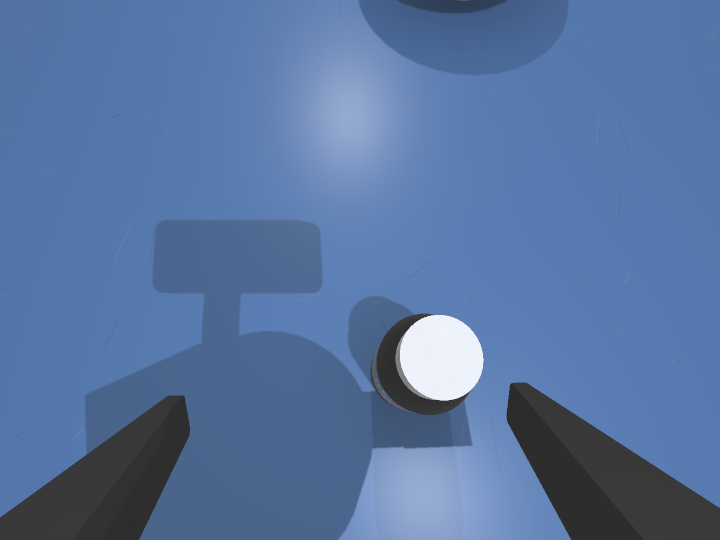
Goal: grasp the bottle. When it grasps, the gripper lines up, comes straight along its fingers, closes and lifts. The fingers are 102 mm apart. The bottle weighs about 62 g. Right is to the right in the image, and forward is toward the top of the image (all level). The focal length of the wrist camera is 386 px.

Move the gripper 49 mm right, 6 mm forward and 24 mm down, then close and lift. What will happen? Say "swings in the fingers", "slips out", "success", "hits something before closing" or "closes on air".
slips out
